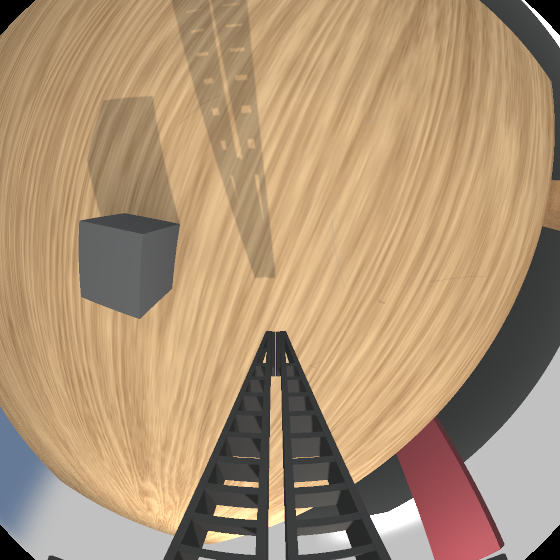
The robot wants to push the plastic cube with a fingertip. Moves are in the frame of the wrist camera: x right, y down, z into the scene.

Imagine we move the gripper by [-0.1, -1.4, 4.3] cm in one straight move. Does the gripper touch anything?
Yes.

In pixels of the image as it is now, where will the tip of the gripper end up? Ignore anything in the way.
[276, 297]
